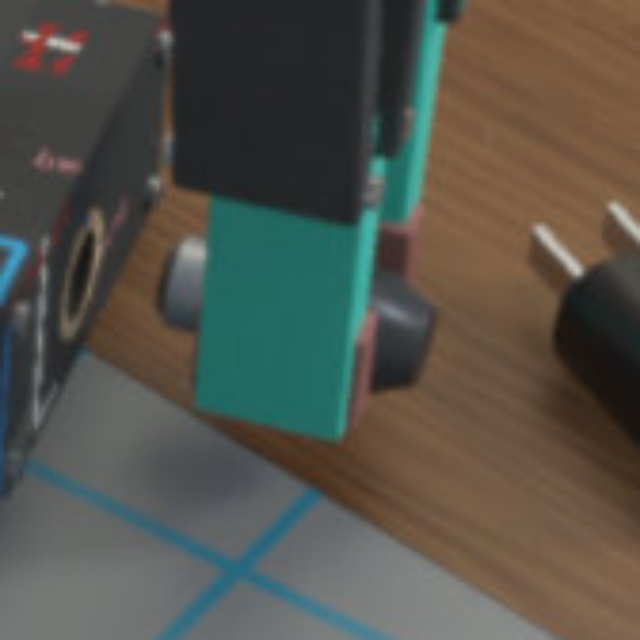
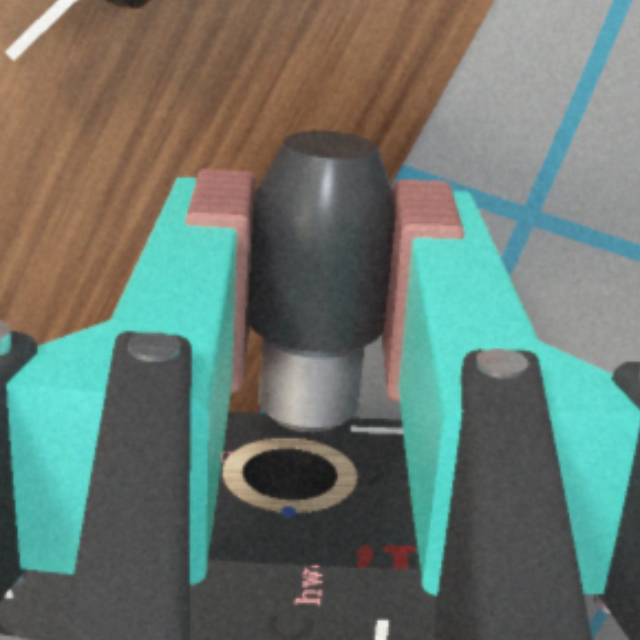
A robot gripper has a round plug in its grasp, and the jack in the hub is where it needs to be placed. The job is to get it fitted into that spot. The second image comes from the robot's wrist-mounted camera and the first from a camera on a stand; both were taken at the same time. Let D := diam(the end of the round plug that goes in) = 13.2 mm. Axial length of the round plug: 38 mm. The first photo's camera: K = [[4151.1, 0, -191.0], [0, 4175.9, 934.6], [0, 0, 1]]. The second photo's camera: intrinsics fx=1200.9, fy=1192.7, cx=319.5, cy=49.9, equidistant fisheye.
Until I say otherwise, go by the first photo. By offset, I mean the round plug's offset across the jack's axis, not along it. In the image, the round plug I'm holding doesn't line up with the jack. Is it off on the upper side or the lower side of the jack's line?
upper

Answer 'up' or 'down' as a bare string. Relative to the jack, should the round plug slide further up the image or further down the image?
down

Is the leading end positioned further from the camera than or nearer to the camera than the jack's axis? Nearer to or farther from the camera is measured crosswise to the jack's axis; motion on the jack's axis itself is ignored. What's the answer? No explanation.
Nearer

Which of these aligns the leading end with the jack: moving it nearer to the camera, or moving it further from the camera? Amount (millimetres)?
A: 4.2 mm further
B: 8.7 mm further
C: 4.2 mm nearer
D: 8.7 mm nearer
A

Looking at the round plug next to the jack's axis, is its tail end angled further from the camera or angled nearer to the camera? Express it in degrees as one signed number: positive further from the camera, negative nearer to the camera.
0
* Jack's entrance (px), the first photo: (81, 274)
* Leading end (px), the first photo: (165, 277)
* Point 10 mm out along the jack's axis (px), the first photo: (148, 290)
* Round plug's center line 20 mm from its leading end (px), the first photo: (302, 314)
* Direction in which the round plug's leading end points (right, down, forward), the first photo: [-0.93, -0.29, 0.23]
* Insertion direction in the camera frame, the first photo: [-0.94, -0.26, 0.23]
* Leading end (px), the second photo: (307, 414)
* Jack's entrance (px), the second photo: (289, 473)
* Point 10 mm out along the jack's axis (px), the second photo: (293, 414)
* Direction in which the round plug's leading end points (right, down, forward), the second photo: [-0.08, 0.97, 0.22]
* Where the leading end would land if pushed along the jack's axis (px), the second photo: (302, 492)
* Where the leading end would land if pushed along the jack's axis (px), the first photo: (79, 257)
